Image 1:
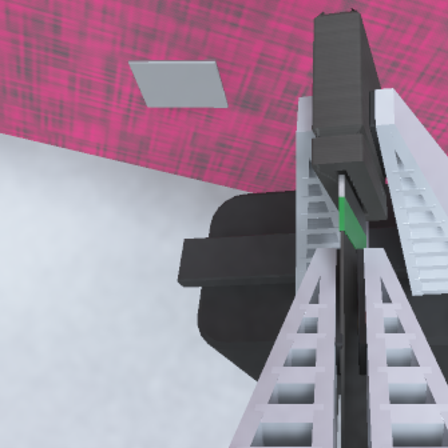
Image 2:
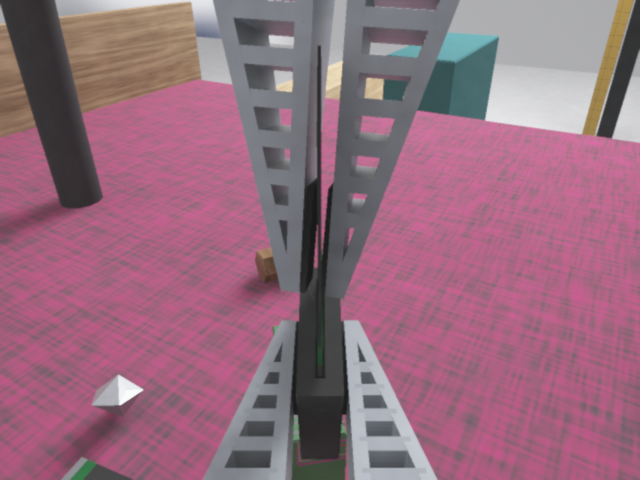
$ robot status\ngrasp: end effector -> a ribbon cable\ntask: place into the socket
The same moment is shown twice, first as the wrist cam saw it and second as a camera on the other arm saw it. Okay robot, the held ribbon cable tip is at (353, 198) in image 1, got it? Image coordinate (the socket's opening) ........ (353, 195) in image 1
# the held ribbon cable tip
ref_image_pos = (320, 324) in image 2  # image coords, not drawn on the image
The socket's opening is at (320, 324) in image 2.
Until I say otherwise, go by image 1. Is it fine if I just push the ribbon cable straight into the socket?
Yes. It's lined up and straight, so push it straight in.
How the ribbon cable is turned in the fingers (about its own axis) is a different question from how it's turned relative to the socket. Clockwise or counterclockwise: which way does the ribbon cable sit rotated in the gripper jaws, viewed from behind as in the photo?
Counterclockwise
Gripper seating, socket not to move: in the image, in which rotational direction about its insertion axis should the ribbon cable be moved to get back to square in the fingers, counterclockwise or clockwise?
Clockwise
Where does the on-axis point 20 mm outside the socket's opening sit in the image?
(354, 302)
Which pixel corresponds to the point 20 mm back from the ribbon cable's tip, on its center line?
(354, 305)
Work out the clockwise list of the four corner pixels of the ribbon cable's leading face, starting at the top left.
(339, 175), (344, 174), (365, 217), (361, 217)
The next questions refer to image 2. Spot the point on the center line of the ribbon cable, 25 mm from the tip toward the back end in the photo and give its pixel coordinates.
(319, 239)
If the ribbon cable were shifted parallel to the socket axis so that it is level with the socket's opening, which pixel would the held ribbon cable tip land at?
(320, 325)
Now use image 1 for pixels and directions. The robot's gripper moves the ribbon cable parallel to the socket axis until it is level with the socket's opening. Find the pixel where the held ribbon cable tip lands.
(353, 195)
